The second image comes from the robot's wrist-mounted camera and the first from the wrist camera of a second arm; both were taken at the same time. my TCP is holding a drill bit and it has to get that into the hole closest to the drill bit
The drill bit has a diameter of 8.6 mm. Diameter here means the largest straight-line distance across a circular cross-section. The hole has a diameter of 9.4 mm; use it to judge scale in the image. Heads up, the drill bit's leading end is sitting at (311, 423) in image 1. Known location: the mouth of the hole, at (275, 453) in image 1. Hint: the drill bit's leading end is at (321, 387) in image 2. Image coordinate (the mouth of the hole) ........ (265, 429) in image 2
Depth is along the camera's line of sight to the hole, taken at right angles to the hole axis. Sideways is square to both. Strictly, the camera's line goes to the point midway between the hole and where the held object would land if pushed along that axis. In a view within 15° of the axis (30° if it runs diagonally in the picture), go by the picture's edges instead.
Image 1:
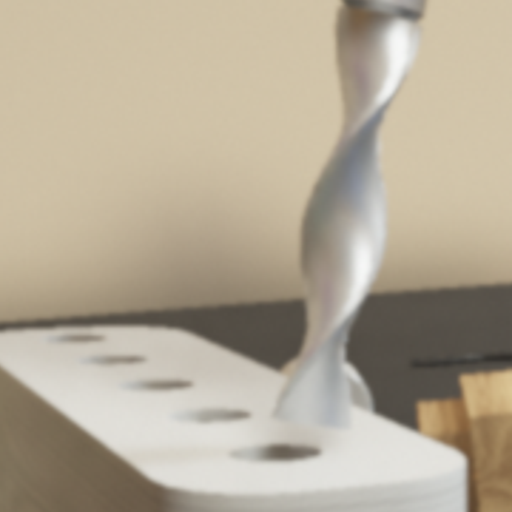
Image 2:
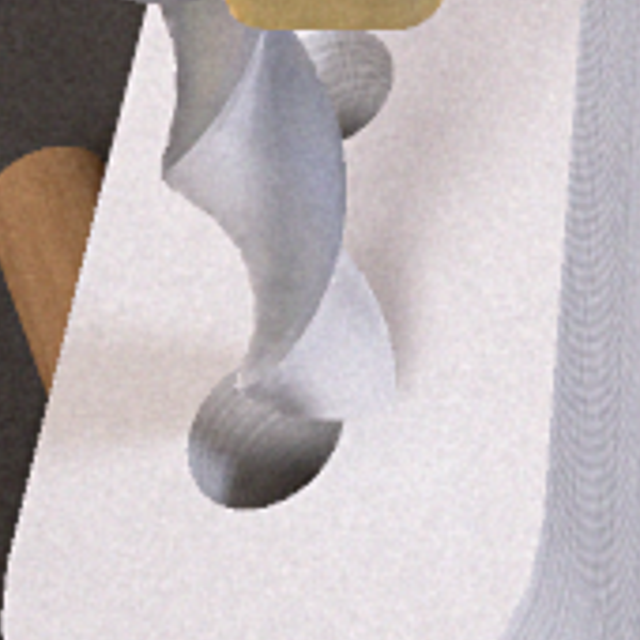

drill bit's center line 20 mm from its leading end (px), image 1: (343, 232)
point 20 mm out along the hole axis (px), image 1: (270, 256)
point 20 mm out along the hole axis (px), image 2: (128, 258)
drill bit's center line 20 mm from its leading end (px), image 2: (266, 202)
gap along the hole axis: 3 mm
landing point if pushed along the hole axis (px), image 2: (336, 407)
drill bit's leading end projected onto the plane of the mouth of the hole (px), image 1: (312, 448)

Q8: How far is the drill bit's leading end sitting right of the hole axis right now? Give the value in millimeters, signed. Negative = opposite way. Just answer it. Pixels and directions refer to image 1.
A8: +4

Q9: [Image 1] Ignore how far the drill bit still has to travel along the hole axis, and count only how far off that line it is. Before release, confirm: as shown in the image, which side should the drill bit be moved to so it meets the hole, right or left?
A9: Left

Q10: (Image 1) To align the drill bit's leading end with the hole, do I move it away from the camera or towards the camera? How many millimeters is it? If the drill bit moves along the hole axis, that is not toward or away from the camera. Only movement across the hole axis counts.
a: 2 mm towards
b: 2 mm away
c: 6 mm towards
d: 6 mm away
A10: a

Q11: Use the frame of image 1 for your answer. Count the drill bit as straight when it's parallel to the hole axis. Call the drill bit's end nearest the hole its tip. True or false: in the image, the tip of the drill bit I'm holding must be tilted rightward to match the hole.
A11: True

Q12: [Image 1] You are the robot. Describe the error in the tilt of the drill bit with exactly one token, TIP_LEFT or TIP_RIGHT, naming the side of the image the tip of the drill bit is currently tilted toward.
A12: TIP_LEFT

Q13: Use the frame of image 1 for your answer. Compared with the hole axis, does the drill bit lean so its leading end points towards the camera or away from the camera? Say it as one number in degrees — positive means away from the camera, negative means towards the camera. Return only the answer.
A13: -4

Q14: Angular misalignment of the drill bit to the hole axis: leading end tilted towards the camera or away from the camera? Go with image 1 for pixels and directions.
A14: towards
